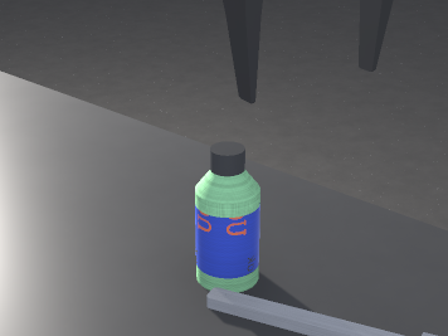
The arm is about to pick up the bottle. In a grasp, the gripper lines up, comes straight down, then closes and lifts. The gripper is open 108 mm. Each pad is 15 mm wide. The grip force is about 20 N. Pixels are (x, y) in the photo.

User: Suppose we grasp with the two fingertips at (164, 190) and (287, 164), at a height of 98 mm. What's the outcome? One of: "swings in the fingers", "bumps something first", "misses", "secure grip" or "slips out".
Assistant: secure grip
